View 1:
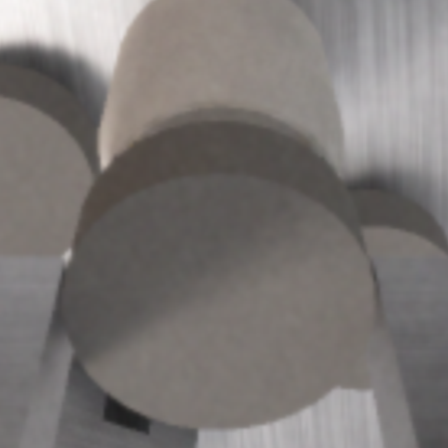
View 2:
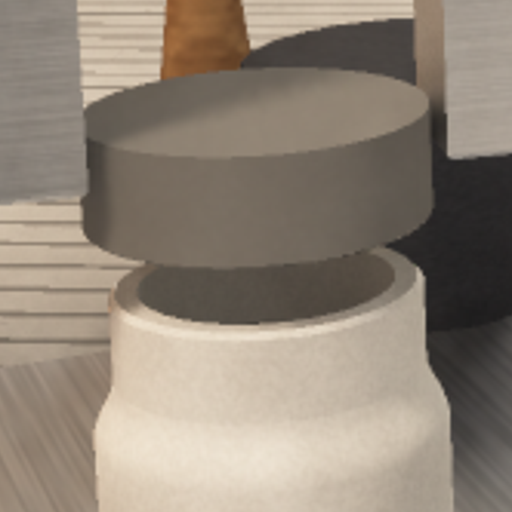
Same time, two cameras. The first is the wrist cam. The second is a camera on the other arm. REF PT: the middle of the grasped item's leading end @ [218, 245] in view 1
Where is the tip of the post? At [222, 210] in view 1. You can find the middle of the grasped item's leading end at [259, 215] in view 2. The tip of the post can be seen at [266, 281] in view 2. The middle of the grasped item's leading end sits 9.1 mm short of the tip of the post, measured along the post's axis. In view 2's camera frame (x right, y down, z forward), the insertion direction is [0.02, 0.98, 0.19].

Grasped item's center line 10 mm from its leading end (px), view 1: [218, 289]
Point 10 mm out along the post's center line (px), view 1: [222, 249]
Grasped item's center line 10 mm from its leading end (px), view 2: [255, 141]
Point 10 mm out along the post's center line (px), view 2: [263, 208]
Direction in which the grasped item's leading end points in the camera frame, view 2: [0.02, 0.98, 0.19]
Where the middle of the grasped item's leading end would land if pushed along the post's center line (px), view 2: [262, 281]
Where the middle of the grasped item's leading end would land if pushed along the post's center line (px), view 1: [218, 210]
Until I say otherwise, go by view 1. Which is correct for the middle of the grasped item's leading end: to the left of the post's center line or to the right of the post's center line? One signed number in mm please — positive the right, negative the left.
-0.6
